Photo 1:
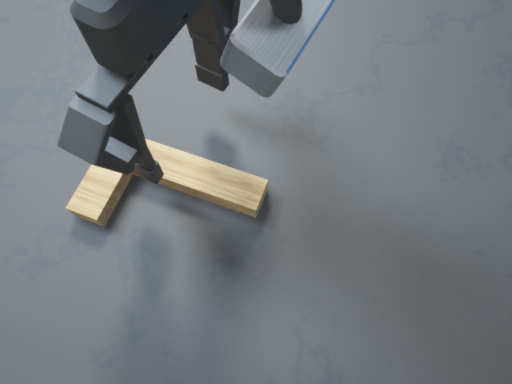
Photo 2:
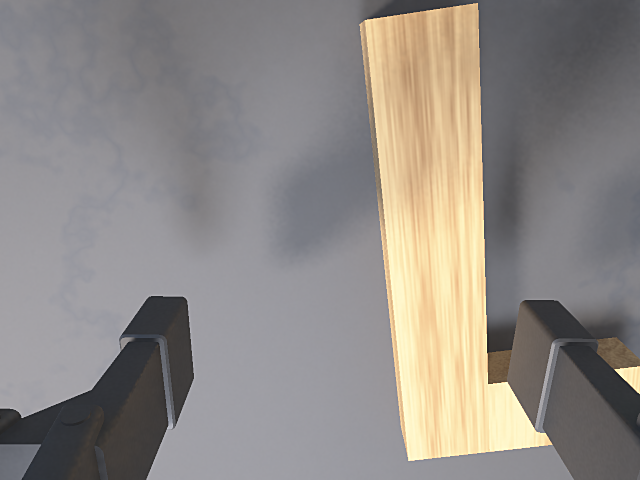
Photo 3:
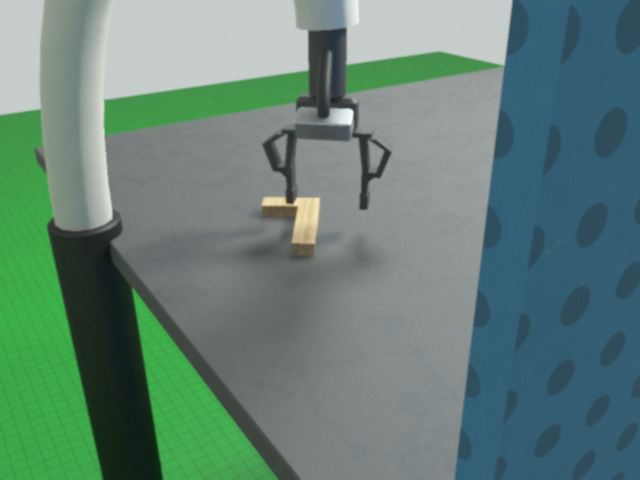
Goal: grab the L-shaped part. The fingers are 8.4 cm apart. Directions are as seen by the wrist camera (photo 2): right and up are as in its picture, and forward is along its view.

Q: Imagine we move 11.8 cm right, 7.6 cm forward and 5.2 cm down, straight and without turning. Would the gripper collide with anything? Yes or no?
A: Yes

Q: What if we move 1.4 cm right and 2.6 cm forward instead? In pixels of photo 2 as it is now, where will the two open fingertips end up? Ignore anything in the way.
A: [256, 323] and [524, 325]

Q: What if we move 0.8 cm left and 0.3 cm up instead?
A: [160, 328] and [481, 331]

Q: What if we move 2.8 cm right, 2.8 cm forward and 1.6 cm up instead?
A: [303, 270] and [567, 273]

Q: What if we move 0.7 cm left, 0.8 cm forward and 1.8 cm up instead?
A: [174, 269] and [475, 272]

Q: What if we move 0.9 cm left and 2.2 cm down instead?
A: [157, 425] and [478, 428]
